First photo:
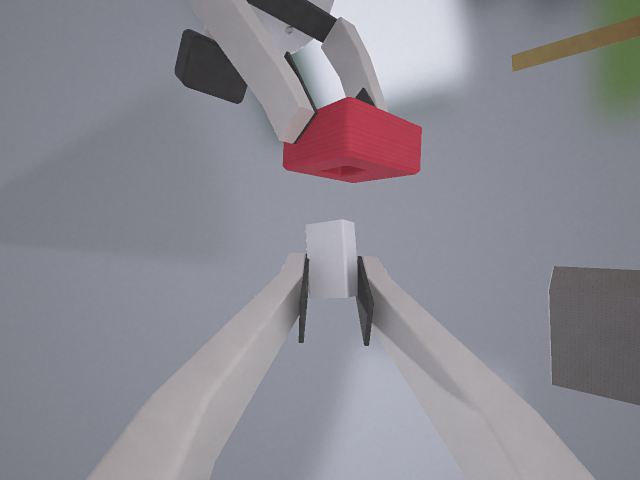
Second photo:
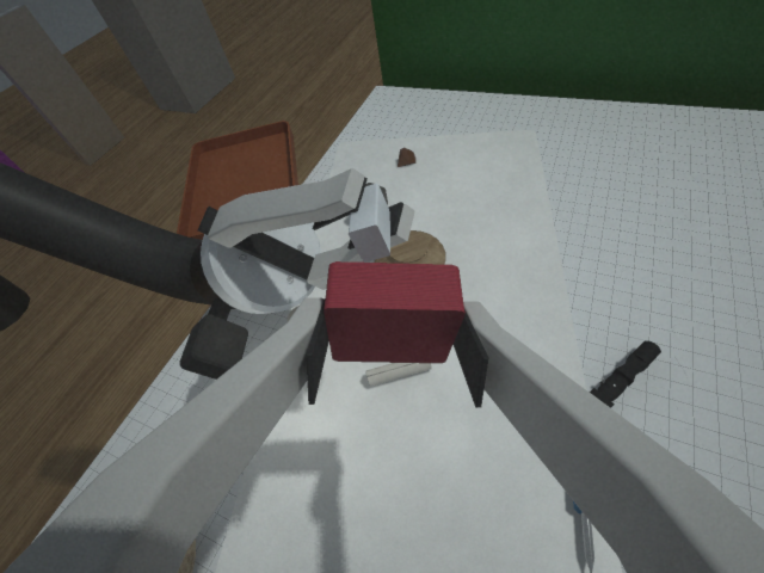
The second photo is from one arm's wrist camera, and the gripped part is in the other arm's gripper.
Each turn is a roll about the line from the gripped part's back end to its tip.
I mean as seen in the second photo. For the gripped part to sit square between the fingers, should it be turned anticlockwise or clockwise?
anticlockwise
